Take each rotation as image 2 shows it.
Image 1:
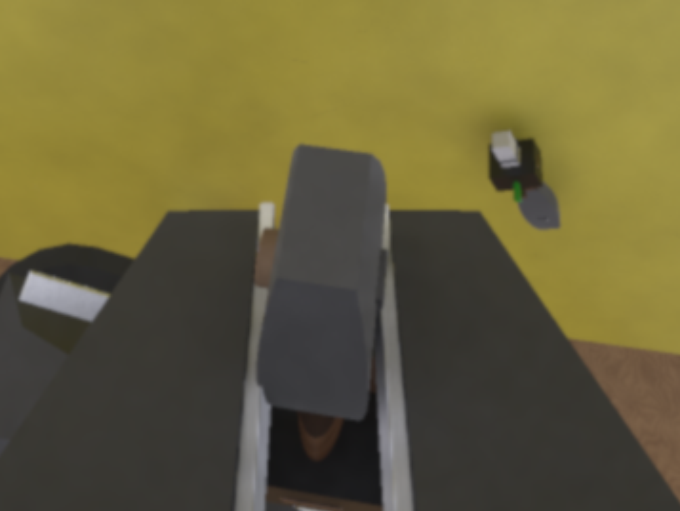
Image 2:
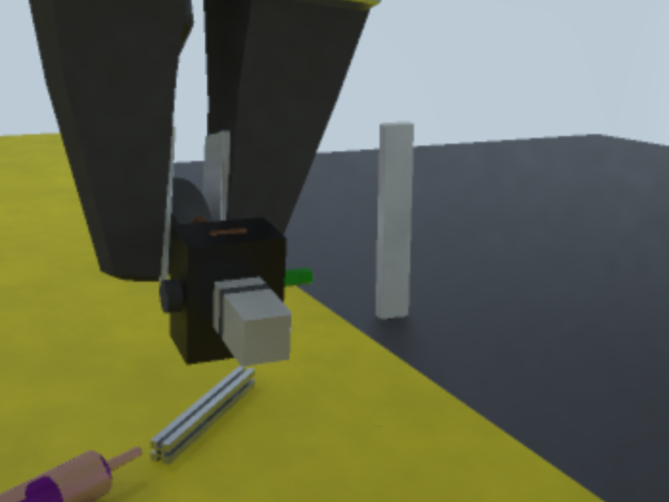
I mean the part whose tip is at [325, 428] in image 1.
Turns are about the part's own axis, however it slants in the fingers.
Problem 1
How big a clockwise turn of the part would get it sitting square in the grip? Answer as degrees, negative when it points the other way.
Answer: 8
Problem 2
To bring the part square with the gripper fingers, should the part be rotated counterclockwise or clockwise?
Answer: clockwise
